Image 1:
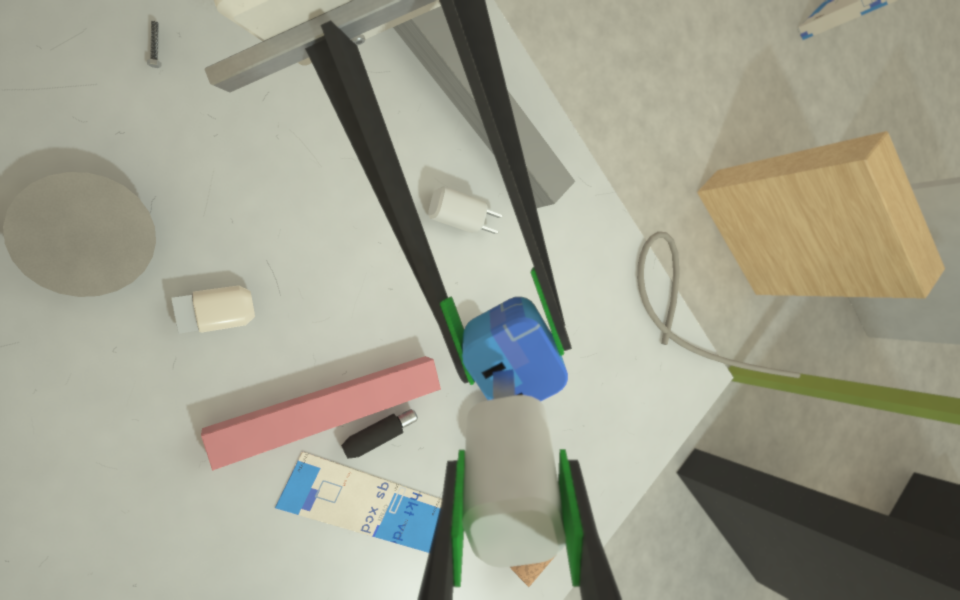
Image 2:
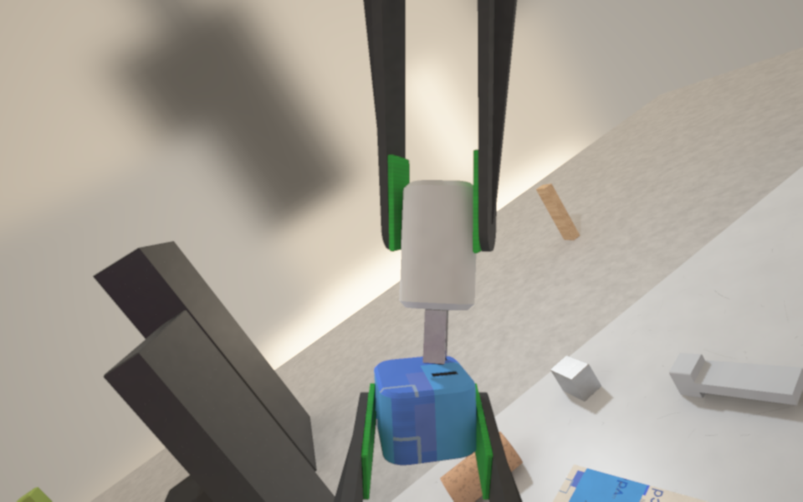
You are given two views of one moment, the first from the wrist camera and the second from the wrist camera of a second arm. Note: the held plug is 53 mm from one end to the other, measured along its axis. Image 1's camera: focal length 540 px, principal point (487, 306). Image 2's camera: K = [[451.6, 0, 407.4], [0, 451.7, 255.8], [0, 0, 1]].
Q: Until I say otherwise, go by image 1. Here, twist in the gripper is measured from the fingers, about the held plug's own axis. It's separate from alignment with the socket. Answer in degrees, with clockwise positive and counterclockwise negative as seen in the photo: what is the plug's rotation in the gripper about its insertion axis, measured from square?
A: -12°
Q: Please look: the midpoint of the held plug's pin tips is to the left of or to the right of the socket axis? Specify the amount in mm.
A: Right, 1.1 mm
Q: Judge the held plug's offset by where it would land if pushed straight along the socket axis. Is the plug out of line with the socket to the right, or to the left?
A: right
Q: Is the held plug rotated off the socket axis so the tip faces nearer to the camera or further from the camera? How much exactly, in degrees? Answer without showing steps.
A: Nearer, 10°
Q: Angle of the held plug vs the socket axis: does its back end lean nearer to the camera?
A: No
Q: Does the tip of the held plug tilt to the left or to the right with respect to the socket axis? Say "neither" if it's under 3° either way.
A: neither
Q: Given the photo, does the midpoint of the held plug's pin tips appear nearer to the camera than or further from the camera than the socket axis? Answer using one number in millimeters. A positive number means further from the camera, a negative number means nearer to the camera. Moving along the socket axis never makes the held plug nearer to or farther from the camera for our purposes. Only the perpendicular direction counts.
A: -0.4
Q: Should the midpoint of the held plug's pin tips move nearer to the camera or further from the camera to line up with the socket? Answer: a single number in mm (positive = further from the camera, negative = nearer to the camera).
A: 0.4
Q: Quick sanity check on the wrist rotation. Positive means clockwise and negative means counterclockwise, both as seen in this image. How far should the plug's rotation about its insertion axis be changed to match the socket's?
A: -17°
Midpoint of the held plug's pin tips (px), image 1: (507, 387)
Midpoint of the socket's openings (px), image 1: (503, 385)
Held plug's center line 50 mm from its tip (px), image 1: (514, 527)
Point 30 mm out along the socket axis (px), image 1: (509, 442)
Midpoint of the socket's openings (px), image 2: (439, 366)
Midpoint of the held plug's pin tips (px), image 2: (435, 360)
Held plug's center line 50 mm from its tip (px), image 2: (441, 198)
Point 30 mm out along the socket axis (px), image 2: (435, 269)
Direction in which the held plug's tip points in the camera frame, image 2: [-0.04, 1.00, -0.06]
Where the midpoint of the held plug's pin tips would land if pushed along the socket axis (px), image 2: (435, 366)
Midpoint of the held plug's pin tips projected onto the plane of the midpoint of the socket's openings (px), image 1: (507, 384)
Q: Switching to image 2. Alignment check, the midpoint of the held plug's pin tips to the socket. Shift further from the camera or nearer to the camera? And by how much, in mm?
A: Further, 0.2 mm
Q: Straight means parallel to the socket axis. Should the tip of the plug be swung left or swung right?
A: It should be swung right.
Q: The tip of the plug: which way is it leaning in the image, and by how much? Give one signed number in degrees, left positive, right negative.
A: 4°
